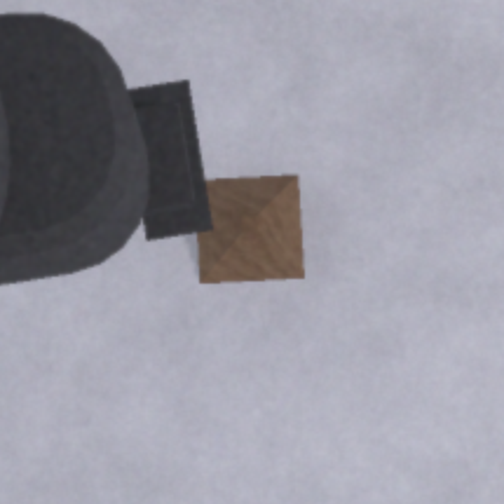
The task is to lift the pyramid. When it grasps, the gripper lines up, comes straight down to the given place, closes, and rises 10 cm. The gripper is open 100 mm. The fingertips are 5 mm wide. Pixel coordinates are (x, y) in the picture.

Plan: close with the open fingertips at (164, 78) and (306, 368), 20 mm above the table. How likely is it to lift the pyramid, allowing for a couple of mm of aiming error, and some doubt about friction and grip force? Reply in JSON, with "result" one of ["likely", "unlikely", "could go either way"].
{"result": "unlikely"}
